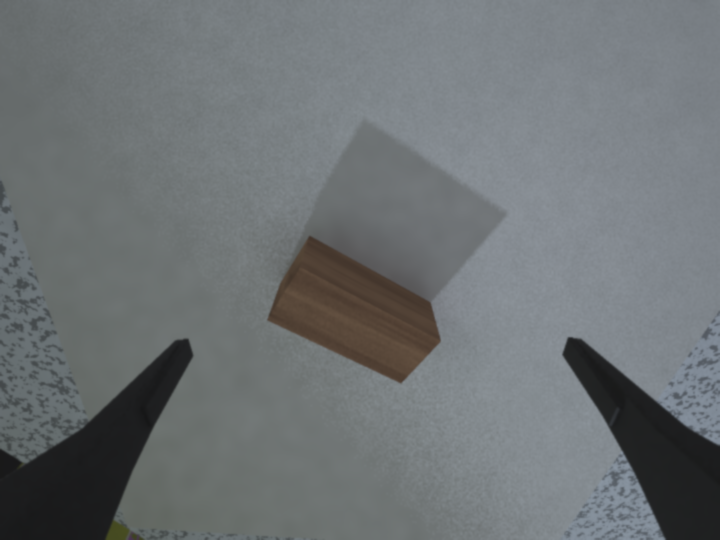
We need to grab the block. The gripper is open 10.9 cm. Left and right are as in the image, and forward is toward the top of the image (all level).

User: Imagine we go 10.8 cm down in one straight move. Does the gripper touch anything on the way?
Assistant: Yes.
